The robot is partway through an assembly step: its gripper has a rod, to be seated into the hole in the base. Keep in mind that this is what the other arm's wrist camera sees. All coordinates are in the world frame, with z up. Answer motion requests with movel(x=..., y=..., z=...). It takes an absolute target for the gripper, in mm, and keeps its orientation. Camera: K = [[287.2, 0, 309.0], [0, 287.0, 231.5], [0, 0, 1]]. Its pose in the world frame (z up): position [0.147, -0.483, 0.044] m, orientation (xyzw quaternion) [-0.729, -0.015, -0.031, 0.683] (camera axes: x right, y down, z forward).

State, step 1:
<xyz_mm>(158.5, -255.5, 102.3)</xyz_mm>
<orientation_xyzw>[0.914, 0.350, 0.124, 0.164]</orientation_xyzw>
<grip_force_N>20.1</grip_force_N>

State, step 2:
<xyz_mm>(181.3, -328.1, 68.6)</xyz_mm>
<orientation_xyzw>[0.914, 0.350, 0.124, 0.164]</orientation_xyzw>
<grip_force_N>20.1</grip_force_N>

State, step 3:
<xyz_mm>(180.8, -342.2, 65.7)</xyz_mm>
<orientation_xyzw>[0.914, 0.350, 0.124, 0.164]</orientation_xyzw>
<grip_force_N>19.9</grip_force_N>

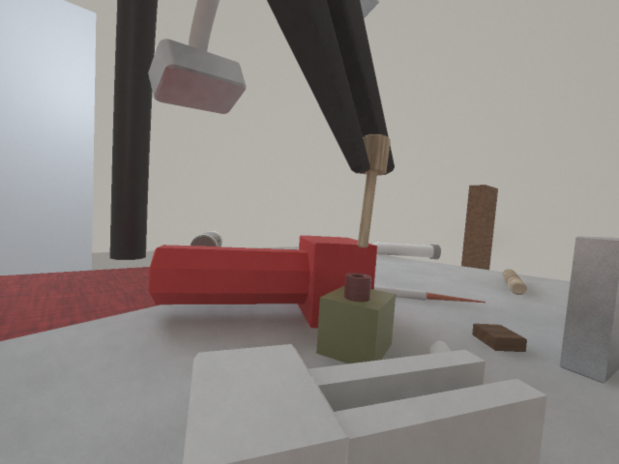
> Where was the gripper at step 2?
(181.3, -328.1, 68.6)
